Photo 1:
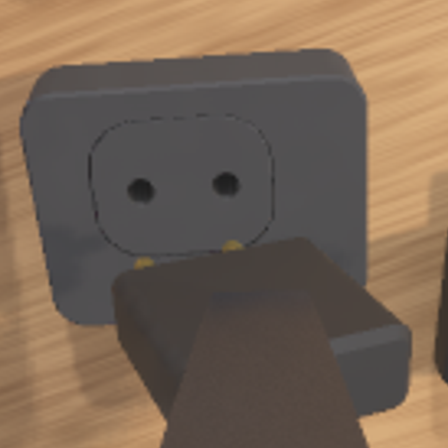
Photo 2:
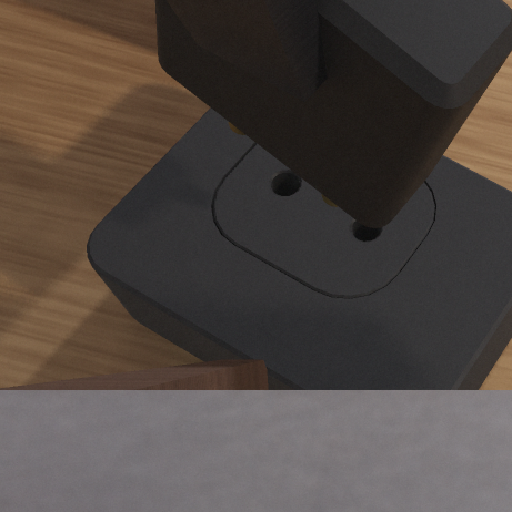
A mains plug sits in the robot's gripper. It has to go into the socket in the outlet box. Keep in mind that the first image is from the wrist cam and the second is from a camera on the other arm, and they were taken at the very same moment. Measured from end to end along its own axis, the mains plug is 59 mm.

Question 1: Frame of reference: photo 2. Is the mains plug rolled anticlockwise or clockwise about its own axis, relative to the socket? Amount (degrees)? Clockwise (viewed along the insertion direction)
1.7° clockwise

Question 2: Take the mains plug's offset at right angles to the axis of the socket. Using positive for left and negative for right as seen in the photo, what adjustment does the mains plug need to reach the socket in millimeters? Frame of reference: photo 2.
-4 mm

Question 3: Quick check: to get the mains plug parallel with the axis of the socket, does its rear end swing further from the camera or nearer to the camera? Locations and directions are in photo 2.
further

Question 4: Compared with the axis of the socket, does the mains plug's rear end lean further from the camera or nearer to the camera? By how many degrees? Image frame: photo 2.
14.0° nearer

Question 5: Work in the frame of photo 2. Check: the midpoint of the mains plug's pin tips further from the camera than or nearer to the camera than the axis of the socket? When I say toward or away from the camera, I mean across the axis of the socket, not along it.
nearer

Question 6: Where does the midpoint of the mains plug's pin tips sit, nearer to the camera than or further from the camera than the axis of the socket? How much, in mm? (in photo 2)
4 mm nearer
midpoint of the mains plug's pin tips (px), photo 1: (187, 257)
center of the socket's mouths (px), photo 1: (183, 189)
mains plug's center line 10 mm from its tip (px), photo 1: (203, 276)
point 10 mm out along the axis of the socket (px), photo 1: (183, 206)
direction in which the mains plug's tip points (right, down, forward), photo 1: [-0.40, -0.48, 0.78]
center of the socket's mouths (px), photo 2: (325, 205)
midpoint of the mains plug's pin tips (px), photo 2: (288, 160)
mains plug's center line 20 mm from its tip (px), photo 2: (303, 105)
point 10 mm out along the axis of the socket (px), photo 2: (318, 176)
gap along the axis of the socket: 23 mm
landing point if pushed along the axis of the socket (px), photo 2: (308, 228)
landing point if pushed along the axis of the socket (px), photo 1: (187, 214)

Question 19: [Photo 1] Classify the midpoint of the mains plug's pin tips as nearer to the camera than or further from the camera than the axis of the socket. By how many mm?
6 mm further

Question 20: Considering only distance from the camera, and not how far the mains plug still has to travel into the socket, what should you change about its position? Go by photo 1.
Move it closer to the camera

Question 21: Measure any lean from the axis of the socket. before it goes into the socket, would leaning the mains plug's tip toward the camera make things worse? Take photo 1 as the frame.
no

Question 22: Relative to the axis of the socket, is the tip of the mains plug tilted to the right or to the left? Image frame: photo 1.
left

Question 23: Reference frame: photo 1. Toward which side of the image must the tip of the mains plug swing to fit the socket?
Right
